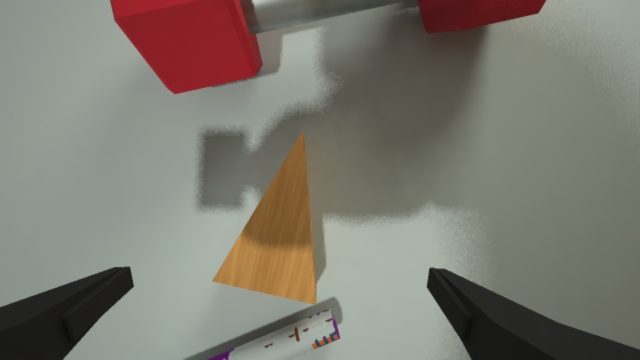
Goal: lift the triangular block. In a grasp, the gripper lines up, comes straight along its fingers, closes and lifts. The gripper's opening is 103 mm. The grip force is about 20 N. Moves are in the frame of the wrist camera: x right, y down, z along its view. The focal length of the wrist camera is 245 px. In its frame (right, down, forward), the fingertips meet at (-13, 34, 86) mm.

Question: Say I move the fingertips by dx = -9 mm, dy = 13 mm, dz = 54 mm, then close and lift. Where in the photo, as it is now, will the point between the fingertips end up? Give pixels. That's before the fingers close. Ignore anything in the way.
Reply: (280, 262)

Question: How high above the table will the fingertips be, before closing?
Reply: 8 mm

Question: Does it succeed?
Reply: Yes

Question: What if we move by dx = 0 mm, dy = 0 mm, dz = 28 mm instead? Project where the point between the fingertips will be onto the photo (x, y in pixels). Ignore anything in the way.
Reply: (290, 252)

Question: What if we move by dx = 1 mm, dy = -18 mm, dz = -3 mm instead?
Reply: (284, 227)
